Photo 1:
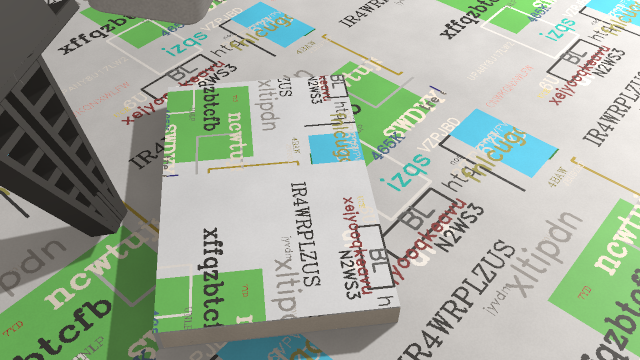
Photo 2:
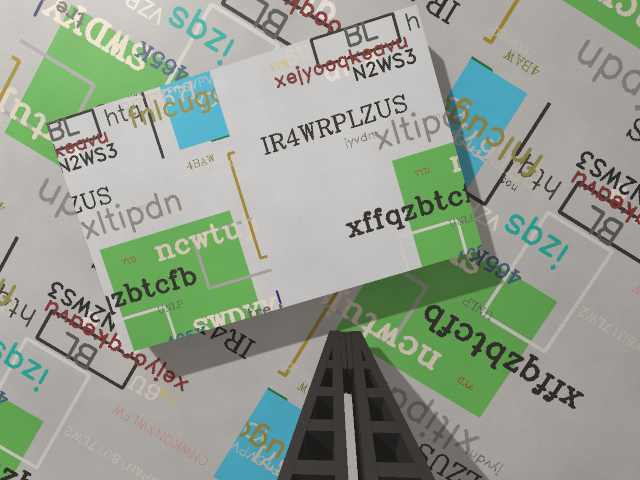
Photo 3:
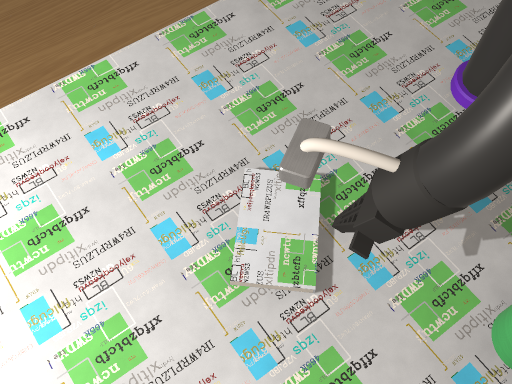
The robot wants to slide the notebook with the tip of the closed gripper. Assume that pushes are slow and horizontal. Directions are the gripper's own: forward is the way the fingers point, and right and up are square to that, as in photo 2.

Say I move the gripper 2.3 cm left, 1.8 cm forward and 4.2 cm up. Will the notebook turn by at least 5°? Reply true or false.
false

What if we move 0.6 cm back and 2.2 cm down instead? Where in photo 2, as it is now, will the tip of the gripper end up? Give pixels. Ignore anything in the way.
(342, 387)

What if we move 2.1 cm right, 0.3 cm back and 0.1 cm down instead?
(393, 353)

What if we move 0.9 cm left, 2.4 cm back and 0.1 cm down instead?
(323, 393)
